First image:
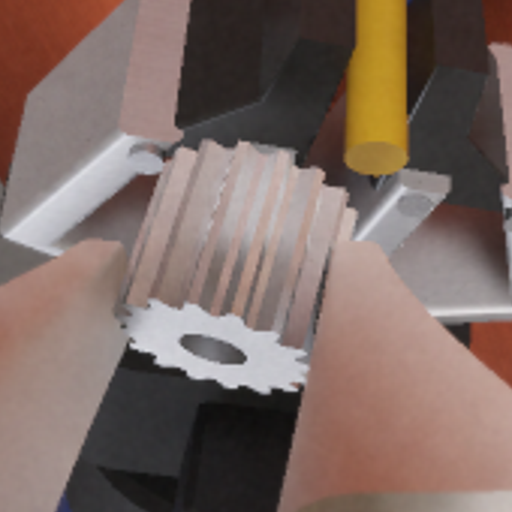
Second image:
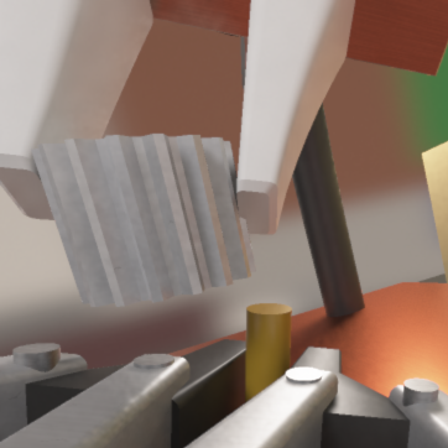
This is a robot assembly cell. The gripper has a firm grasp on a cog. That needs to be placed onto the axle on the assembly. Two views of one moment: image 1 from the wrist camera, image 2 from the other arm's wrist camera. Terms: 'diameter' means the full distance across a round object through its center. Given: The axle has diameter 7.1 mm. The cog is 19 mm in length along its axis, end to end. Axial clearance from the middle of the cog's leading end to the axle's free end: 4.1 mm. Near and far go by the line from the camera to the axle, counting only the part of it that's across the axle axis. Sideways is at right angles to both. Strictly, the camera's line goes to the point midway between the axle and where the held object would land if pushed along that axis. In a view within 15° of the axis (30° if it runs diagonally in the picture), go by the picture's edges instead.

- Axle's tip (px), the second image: [269, 308]
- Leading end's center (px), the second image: [176, 283]
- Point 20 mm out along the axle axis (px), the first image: [374, 322]
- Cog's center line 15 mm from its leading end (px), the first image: [222, 317]
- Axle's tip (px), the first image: [376, 158]
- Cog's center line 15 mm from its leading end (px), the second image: [148, 177]
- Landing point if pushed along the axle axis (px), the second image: [177, 309]
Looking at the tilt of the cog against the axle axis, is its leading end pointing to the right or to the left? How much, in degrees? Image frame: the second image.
Right, 12°
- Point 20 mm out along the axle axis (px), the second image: [272, 181]
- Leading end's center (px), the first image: [259, 197]
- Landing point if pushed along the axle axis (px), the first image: [261, 166]
